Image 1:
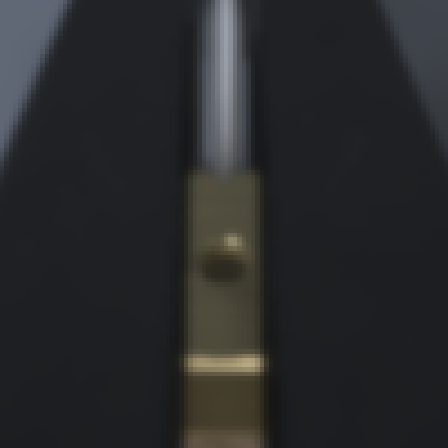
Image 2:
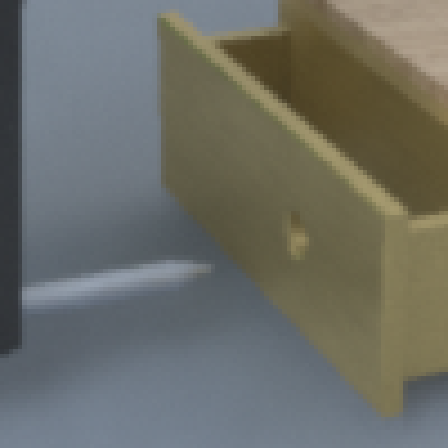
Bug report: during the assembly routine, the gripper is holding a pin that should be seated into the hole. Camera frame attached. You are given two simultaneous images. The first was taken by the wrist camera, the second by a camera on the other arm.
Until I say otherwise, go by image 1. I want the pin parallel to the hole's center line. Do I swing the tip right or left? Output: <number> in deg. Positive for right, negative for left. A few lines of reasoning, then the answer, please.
Tip at (223, 185)
20 mm back along its center line: (223, 62)
If it were straight, that would be at (223, 62)
The difference has a component of 0.0 px left
At about 10.02 px/mm, that's 0.0 / 10.02 = 0.0 mm
Its tail end leans asin(0.0 / 20) = 0° that way
Answer: 0

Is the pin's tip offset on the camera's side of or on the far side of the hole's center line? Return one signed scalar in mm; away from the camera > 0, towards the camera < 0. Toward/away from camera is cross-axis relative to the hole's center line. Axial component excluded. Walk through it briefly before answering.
Image 1: tip at (223, 185), hole at (224, 260)
Image 2: tip at (213, 267), hole at (295, 233)
Let g be the gap along the axis, d the offset away from image 1's camera, and s the offset to the right in image 1
s ≈ -0.1 mm
In image 1 it looks 8.5 mm out along the axis: 0.56 g + 0.83 d = 8.5
In image 2 it looks 10.9 mm out along the axis: 0.93 g + 0.17 d + 0.33 s = 10.9
Solving: g = 11.3 mm, d = 2.6 mm
Answer: 2.6
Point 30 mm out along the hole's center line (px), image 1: (224, 91)
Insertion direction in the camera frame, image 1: [0.00, 0.76, 0.65]
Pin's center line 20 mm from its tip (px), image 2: (63, 295)
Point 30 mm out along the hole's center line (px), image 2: (71, 274)
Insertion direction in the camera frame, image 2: [0.90, -0.20, 0.38]
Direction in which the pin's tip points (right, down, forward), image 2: [0.90, -0.20, 0.38]
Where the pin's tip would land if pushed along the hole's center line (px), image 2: (295, 252)
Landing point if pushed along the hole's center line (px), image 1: (223, 242)

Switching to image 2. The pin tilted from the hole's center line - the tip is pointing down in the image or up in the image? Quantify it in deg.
0 deg
